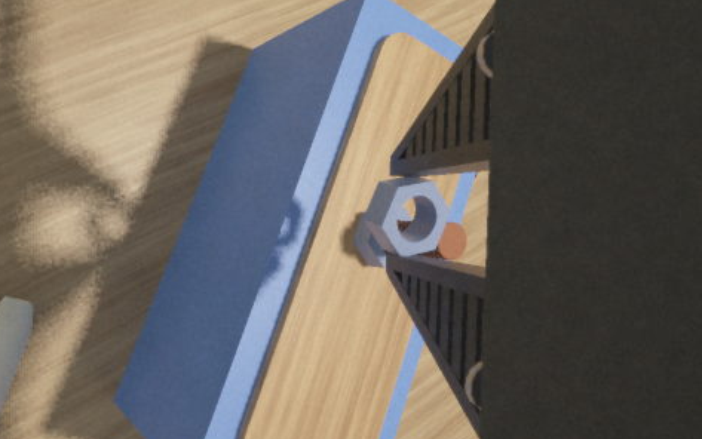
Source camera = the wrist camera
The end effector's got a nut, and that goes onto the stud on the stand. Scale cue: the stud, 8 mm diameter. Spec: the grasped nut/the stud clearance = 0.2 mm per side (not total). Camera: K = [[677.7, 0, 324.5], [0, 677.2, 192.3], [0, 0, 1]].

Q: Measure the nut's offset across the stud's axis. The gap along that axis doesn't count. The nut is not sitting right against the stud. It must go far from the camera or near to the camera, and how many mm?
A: Far from the camera, by 16.3 mm.

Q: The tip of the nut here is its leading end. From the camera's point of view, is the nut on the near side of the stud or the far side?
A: The near side.

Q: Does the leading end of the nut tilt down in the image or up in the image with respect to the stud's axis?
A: up

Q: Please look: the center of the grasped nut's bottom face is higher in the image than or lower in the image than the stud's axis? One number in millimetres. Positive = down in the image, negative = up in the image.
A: -5.4

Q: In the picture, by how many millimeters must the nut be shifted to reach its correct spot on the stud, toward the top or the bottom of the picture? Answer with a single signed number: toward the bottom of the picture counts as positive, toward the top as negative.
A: +5.4 mm

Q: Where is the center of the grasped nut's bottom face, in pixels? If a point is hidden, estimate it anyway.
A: (396, 211)

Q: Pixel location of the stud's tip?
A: (452, 241)

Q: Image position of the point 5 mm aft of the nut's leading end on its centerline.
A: (411, 217)

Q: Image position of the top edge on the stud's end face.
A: (453, 222)

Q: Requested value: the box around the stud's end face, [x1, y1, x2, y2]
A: [437, 222, 467, 260]

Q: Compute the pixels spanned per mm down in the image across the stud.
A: 5.0

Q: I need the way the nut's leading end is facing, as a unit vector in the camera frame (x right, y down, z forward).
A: [-0.45, -0.18, 0.87]

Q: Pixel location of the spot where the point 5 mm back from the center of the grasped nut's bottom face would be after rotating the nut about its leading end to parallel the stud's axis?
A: (412, 211)

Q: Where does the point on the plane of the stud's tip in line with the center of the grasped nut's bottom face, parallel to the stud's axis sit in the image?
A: (386, 211)
